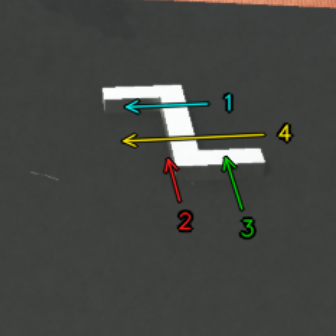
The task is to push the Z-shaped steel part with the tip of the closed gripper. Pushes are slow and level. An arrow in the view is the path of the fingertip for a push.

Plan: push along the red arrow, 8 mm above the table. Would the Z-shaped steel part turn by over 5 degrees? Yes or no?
No
